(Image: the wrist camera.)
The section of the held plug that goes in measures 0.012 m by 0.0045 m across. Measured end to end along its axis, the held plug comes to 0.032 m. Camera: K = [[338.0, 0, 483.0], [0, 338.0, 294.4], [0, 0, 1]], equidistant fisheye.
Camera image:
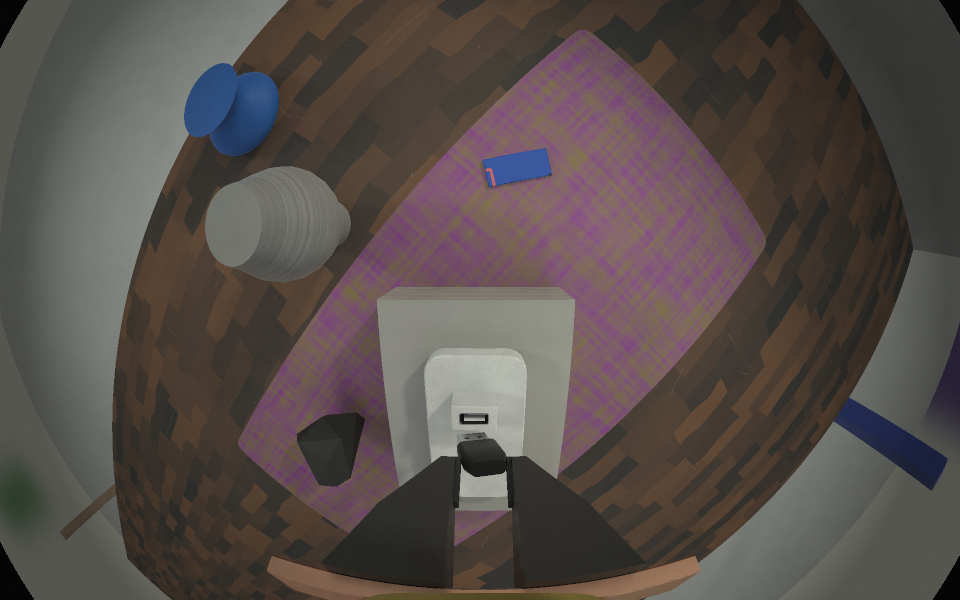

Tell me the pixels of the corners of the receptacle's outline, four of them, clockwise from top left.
(460,414), (488,414), (488,423), (460,423)

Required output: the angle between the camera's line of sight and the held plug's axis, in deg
22.7°

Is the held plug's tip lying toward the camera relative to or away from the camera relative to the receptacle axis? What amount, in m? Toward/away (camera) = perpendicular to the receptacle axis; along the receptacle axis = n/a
Away, 0.003 m

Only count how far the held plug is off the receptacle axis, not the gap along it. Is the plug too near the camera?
No

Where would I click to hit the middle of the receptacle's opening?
(474,419)

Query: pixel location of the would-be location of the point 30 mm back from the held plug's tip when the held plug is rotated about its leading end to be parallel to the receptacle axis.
(468,484)

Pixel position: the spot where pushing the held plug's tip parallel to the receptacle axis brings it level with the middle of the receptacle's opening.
(471,423)

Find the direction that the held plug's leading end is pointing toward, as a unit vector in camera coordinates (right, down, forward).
[-0.22, 0.07, 0.97]

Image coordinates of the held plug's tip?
(470,438)

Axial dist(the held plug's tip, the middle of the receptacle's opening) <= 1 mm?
No

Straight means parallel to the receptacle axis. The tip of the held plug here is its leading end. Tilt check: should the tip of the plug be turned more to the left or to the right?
right

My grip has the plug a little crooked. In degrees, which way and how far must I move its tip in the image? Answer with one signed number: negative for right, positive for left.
-12.1°

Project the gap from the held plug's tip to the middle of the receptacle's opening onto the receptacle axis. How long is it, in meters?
0.012 m

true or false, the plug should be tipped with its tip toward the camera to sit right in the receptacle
true

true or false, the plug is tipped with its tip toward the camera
false
